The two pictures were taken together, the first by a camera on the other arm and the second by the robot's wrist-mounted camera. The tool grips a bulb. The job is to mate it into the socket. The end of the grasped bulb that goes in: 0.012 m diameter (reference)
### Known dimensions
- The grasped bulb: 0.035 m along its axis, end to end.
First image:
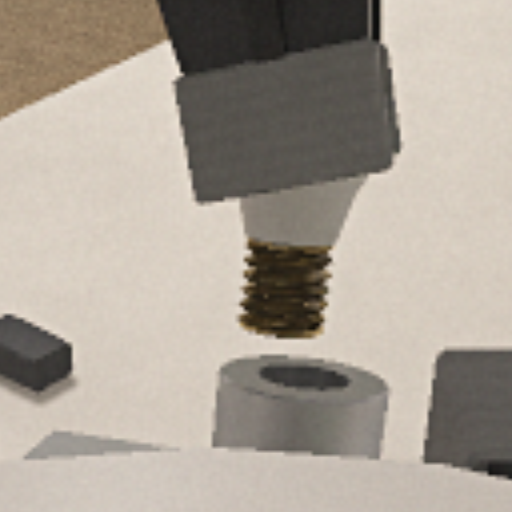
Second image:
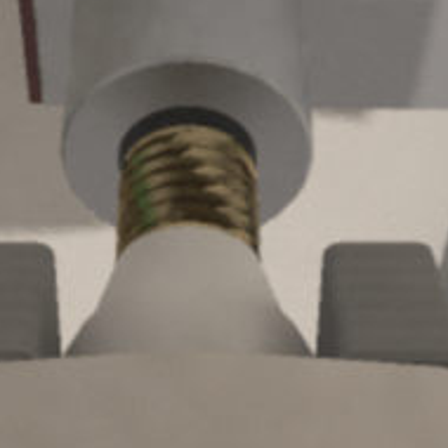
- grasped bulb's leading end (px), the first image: (280, 329)
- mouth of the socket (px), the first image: (304, 376)
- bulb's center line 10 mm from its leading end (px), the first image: (288, 253)
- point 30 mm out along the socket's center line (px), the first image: (330, 145)
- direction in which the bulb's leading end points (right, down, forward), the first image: [-0.09, 0.94, 0.32]
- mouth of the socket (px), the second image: (187, 160)
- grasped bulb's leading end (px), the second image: (187, 175)
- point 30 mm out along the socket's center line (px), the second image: (188, 430)
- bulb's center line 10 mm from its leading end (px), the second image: (188, 260)
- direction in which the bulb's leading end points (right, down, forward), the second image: [0.00, -0.78, 0.62]
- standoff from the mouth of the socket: 6 mm
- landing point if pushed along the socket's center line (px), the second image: (187, 127)
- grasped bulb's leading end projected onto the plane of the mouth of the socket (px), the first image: (276, 372)
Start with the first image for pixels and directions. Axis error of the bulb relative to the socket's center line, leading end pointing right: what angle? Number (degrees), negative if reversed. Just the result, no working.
0
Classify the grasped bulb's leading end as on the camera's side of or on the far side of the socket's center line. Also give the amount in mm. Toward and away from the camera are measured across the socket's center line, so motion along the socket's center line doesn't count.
0 mm
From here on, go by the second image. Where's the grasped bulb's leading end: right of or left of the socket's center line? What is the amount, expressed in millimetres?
0 mm
